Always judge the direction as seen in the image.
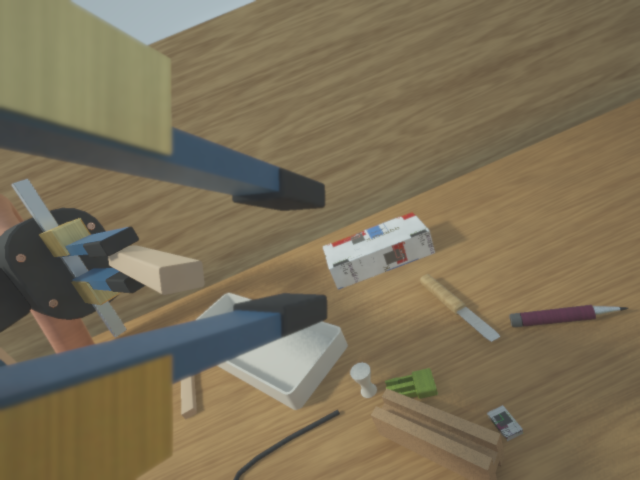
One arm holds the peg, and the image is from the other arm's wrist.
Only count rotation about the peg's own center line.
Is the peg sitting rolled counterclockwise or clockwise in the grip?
clockwise
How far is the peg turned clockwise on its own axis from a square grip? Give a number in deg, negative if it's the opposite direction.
+21
